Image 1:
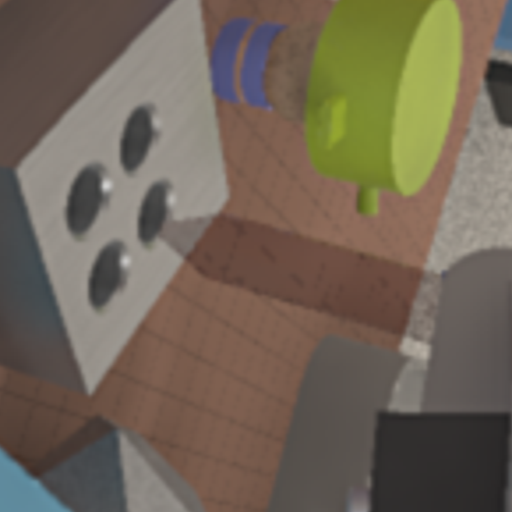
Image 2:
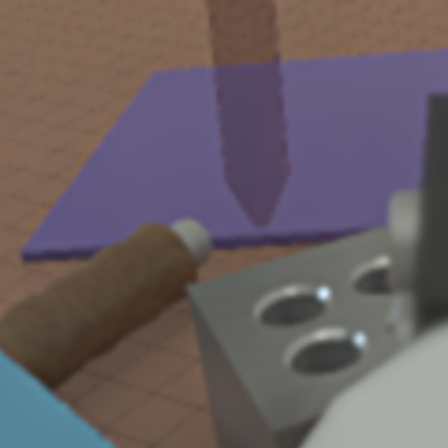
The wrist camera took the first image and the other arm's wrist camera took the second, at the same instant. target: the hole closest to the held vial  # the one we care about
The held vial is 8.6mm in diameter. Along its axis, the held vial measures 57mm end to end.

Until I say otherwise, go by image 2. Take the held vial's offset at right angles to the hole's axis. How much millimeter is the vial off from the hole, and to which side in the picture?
2 mm to the left

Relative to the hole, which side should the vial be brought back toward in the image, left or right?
Right

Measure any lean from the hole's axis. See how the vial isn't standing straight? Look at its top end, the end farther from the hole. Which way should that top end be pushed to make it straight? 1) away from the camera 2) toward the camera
1

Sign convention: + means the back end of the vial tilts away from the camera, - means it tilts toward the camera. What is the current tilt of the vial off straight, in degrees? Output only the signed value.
-5.0

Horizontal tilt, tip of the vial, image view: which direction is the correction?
Right

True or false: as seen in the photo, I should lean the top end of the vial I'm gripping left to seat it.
True
